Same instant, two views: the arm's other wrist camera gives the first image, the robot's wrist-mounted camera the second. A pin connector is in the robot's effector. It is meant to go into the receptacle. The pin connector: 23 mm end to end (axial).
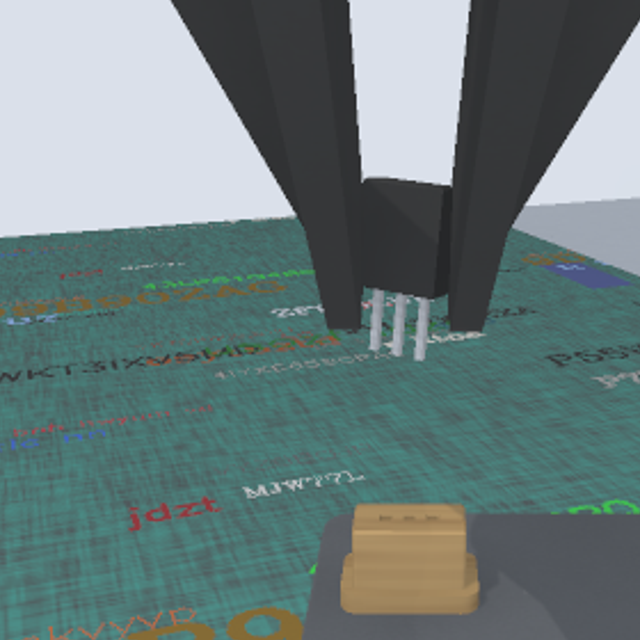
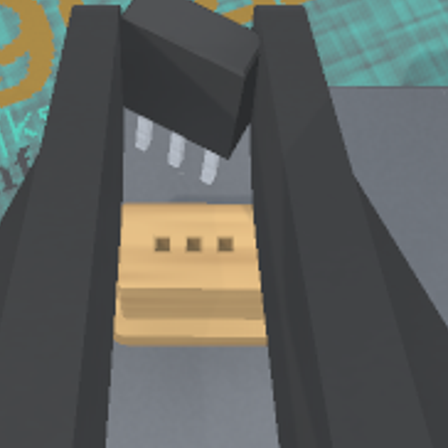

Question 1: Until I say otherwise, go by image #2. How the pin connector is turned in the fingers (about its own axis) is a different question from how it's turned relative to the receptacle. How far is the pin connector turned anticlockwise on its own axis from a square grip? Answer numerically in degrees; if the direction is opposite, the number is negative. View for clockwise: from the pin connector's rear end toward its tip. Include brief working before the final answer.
Across its tip, its midline runs from [138, 142] to [213, 180]
Square in the fingers, that would run from [132, 159] to [217, 162]
So it's rolled about 28° clockwise
Final answer: -28
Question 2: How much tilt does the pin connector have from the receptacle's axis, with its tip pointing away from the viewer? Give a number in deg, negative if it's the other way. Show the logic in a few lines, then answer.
If it were straight, the pin connector would be seen about 26° from end-on
It's seen about 29° from end-on
Its rear end leans 29 - 26 = 3° away from the viewer, so its tip points toward the viewer
Final answer: -3
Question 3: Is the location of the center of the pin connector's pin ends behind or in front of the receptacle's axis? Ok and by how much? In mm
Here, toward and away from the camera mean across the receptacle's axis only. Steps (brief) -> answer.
Image #2: tip at [175, 161], receptacle at [194, 243]
Image #1: tip at [396, 354], receptacle at [409, 516]
Let g be the gap along the axis, d the offset away from image #2's camera, and s the offset to the right in image #2
s ≈ -1.7 mm
In image #2 it looks 7.5 mm out along the axis: 0.39 g + 0.92 d + 0.01 s = 7.5
In image #1 it looks 22.1 mm out along the axis: 0.89 g + 0.45 d + 0.01 s = 22.1
Solving: g = 26.4 mm, d = -3.0 mm
Final answer: in front, 3.0 mm
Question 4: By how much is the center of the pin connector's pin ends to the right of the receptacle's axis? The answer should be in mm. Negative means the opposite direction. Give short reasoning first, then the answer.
Tip at [175, 161], receptacle at [194, 243]
Gap along the axis ≈ 26.3 mm
Pushed straight in, it lands at [179, 268]
Its miss has a component of 15.2 px to the left
Scale that way ≈ 9.03 px/mm
Offset = 15.2 / 9.03 = 1.7 mm
Final answer: -1.7
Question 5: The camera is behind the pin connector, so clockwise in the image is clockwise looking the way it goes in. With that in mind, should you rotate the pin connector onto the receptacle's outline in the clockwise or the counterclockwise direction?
Rotate it in the counterclockwise direction.
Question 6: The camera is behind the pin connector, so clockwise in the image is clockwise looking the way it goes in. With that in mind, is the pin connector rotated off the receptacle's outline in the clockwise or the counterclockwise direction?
It's rotated off in the clockwise direction.
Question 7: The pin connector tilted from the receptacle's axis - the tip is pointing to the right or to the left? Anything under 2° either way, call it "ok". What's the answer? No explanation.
left
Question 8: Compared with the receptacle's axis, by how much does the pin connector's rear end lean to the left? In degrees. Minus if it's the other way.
-5
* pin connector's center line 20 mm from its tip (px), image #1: [409, 203]
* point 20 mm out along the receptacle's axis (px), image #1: [409, 390]
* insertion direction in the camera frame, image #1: [0.01, 0.91, 0.42]
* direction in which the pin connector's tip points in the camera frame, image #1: [-0.08, 0.92, 0.37]
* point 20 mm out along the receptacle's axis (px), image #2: [192, 163]
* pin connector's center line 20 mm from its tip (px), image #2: [192, 42]
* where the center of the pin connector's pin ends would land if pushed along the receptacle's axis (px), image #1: [398, 525]
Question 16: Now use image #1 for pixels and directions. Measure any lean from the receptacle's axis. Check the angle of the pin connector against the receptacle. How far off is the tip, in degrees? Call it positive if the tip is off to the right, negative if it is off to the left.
-5°
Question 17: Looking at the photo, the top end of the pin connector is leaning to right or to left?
right
